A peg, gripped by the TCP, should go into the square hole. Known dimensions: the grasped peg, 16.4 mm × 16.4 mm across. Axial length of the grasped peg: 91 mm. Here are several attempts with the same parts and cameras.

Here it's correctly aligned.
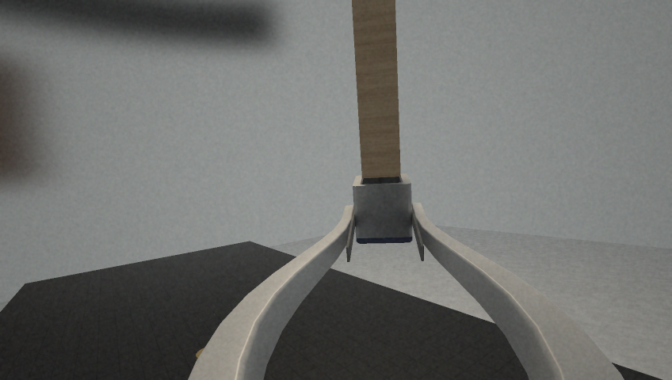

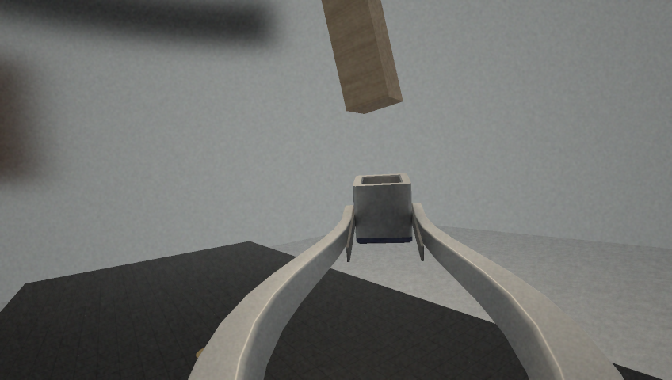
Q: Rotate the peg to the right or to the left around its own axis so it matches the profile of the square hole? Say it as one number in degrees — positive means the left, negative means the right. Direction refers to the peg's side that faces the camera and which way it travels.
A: -20.1
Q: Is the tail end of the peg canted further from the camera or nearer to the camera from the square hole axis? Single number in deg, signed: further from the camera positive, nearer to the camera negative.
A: 9.5
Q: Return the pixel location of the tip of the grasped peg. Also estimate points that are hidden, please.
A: (375, 106)
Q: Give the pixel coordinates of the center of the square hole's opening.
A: (381, 179)
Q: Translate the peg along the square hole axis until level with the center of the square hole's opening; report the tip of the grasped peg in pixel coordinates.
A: (379, 189)
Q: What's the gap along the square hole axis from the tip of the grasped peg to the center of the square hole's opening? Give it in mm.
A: 31.9 mm

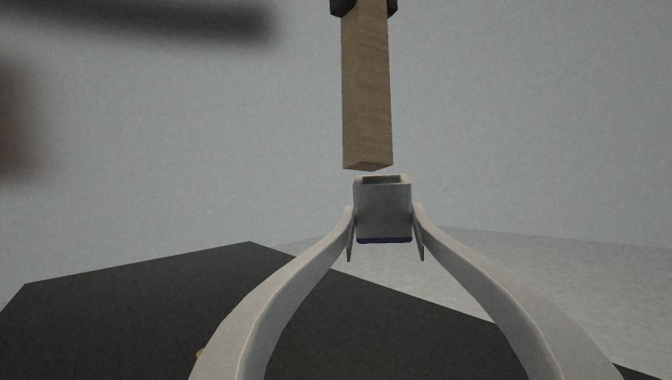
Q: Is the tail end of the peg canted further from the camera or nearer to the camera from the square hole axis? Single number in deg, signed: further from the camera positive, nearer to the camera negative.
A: 21.9
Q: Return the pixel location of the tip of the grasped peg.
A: (367, 166)
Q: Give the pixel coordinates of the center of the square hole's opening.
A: (381, 179)
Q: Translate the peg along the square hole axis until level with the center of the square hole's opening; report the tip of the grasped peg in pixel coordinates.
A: (368, 179)
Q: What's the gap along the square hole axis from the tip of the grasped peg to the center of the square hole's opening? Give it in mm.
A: 5.9 mm

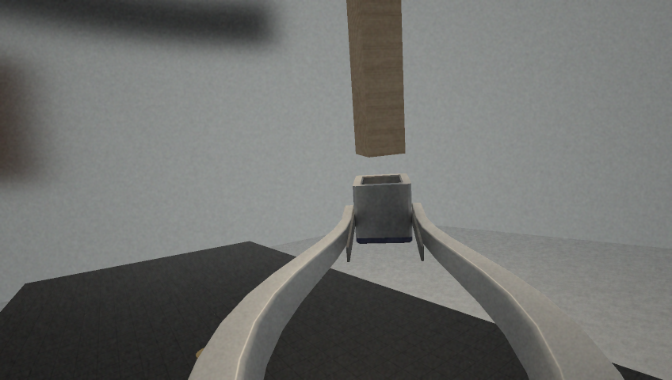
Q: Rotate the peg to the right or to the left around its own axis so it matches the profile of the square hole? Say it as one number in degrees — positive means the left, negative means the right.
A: 22.9
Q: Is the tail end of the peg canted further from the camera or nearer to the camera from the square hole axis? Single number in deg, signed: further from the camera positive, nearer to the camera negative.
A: 0.0
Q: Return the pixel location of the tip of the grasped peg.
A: (379, 153)
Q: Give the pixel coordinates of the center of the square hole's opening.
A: (381, 179)
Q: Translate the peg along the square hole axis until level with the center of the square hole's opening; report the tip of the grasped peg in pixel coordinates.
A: (380, 180)
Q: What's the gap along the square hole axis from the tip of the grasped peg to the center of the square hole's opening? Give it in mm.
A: 11.9 mm

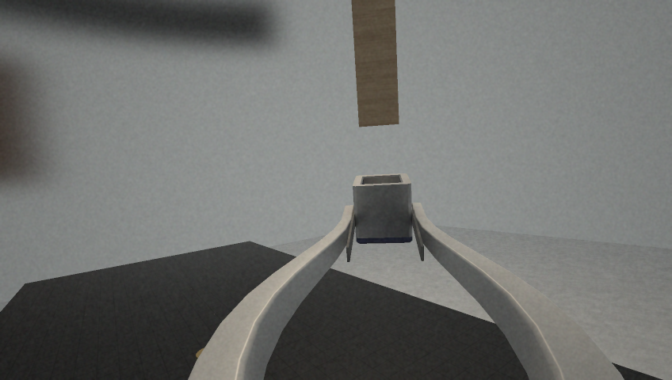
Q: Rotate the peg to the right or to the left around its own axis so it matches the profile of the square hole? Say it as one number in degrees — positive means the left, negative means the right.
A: 0.0
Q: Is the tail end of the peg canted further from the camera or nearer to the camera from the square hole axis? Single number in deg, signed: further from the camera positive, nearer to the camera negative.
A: -0.1
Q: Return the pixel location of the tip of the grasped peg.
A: (378, 124)
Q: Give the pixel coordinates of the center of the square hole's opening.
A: (381, 179)
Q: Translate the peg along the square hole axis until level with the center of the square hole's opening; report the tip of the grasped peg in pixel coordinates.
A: (381, 179)
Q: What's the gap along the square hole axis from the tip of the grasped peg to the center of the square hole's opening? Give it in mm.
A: 24.3 mm

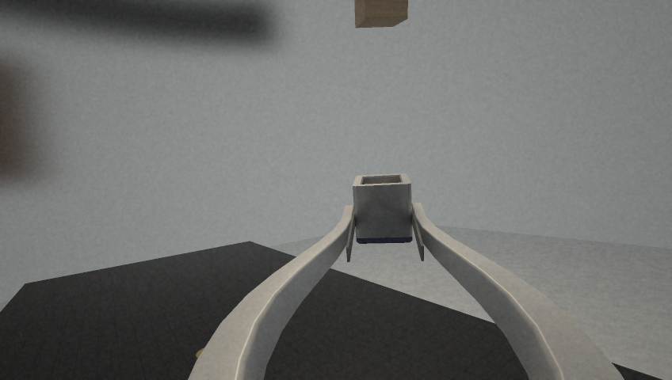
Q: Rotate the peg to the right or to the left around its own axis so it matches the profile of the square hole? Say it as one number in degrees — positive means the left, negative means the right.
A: 16.3
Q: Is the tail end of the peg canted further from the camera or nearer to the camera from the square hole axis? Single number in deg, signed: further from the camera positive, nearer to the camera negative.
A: -4.7
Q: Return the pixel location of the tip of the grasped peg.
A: (380, 23)
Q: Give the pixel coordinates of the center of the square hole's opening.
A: (381, 179)
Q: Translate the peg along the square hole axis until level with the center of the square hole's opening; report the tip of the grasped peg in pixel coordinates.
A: (386, 181)
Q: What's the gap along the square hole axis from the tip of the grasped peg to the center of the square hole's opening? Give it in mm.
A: 63.6 mm

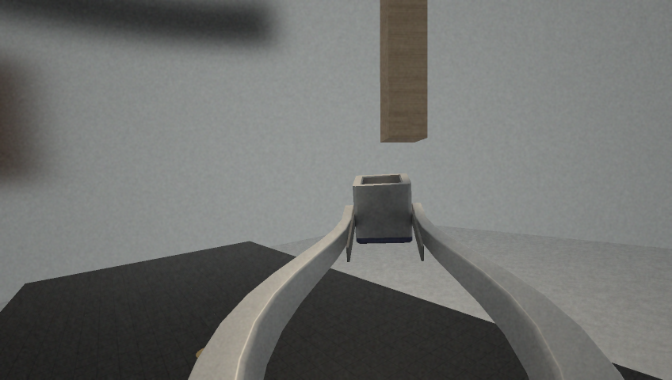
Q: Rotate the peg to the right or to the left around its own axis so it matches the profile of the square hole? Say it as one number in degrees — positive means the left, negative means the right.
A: 11.9
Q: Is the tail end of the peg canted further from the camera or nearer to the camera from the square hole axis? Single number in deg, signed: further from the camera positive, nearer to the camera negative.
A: 11.4
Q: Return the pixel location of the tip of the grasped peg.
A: (402, 140)
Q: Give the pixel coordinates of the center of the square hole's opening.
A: (381, 179)
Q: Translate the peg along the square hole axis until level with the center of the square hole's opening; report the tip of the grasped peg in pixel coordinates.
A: (403, 177)
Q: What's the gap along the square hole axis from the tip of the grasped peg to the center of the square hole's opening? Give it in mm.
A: 16.8 mm

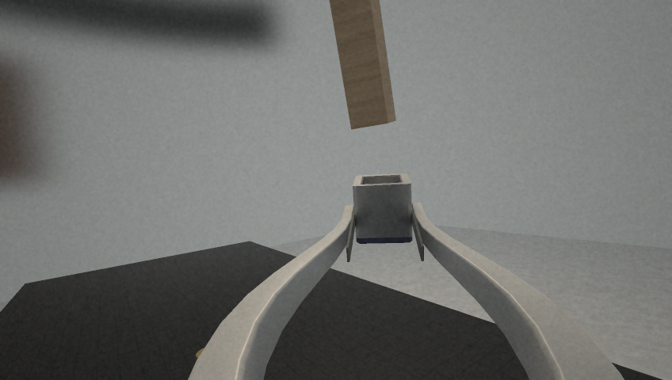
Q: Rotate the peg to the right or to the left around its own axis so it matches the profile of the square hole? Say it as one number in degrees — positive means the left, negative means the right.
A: -14.6
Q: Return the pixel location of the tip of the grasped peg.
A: (374, 124)
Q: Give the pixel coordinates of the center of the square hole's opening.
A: (381, 179)
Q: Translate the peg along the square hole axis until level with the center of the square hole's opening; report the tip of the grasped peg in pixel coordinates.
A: (376, 178)
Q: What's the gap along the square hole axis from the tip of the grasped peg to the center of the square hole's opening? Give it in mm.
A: 24.3 mm
